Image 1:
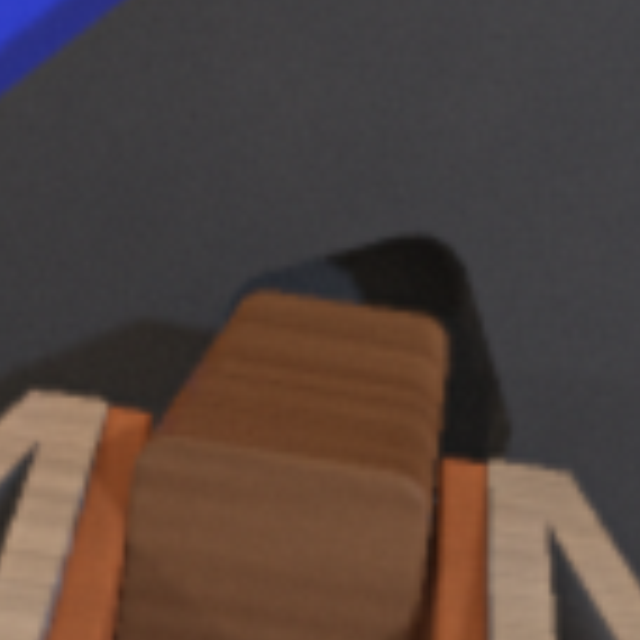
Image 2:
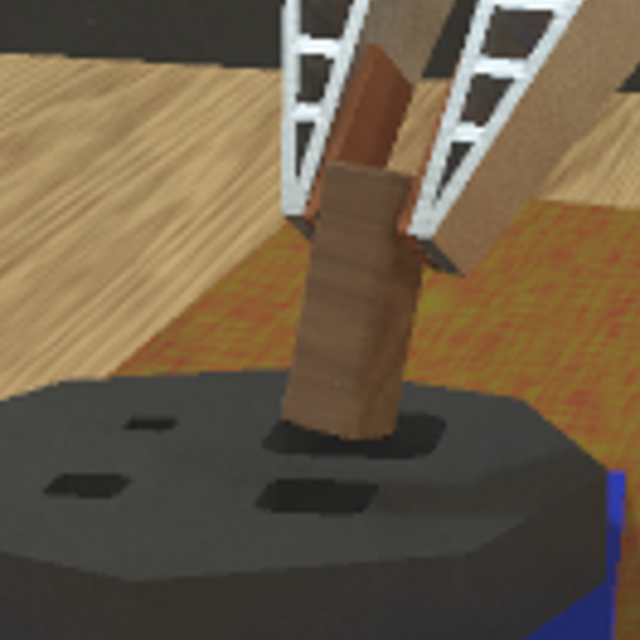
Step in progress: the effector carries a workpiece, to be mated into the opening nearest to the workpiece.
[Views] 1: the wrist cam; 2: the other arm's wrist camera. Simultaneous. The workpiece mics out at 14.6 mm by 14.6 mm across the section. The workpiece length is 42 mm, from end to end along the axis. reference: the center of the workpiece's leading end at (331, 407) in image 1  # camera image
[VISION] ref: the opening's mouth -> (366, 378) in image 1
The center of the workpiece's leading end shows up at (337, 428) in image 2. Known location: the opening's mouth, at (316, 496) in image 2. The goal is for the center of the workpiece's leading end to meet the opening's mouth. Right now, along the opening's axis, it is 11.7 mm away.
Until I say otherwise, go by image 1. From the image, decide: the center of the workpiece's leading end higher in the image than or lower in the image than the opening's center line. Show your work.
Tip at (331, 407), opening at (366, 378)
Gap along the axis ≈ 11.7 mm
Pushed straight in, it lands at (323, 397)
Its miss has a component of 19.2 px down in the image
Scale that way ≈ 13.78 px/mm
Offset = 19.2 / 13.78 = 1.4 mm
So: lower

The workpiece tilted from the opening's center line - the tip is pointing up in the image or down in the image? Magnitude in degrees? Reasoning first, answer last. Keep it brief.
Tip at (331, 407)
30 mm back along its center line: (289, 532)
If it were straight, that would be at (360, 444)
The difference has a component of 89.0 px down in the image
At about 19.01 px/mm, that's 89.0 / 19.01 = 4.7 mm
Its tail end leans asin(4.7 / 30) = 9° that way, so its tip points up in the image
So: up, 9°

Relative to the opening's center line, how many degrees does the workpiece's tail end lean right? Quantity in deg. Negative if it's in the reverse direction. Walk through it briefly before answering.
Tip at (331, 407)
30 mm back along its center line: (289, 532)
If it were straight, that would be at (360, 444)
The difference has a component of 71.2 px left
At about 18.39 px/mm, that's 71.2 / 18.39 = 3.9 mm
Its tail end leans asin(3.9 / 30) = 7° that way, so its tip points right
So: -7

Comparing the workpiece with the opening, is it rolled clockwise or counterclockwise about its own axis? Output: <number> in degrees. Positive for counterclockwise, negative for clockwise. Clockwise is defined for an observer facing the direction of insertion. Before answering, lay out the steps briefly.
Across its tip, its midline runs from (227, 390) to (437, 425)
Matched to the opening, that would run from (230, 433) to (434, 381)
So it's rolled about 23° clockwise
So: -23
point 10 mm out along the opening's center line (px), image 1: (376, 385)
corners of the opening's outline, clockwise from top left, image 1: (211, 287), (452, 220), (524, 469), (279, 538)
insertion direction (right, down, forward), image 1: [0.02, 0.14, 0.99]
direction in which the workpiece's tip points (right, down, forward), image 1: [0.15, -0.01, 0.99]
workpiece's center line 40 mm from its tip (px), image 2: (381, 186)
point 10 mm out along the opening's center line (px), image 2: (316, 437)
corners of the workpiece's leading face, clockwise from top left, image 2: (276, 419), (325, 414), (397, 436), (350, 442)
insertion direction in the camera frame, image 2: [-0.01, 0.96, 0.29]
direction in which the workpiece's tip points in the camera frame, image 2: [-0.19, 0.96, 0.19]
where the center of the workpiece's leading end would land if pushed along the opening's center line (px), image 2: (337, 496)

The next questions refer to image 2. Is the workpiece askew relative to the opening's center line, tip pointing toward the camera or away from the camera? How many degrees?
toward, 5°

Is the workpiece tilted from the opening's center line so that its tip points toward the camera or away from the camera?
toward
